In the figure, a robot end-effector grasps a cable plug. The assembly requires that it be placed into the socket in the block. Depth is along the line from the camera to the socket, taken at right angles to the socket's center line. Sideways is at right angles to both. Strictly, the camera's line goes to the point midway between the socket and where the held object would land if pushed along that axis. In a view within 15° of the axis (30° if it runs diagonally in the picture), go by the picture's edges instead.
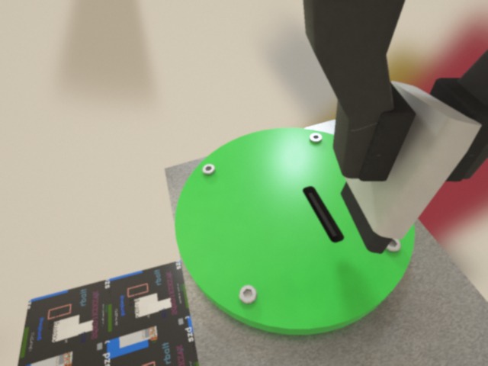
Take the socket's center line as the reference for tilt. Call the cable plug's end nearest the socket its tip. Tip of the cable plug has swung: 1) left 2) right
1
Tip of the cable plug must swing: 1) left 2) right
2
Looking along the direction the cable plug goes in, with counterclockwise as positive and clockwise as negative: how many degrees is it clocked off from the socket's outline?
-18°
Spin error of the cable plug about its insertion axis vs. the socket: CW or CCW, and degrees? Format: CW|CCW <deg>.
CW 18
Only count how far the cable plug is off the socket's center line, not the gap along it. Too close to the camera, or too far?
Too close.
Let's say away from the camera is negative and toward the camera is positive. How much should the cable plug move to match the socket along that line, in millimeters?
-14.0 mm
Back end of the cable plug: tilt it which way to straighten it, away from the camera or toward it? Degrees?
Toward the camera, 23°
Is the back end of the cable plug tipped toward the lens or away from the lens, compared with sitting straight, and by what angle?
Away from the lens, 23°
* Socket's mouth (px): [321, 212]
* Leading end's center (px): [358, 219]
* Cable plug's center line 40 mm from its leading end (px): [426, 104]
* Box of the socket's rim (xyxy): [302, 186, 343, 242]
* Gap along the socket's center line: 23.0 mm
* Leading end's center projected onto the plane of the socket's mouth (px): [346, 250]
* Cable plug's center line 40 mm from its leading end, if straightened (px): [396, 125]
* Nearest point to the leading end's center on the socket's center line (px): [328, 178]
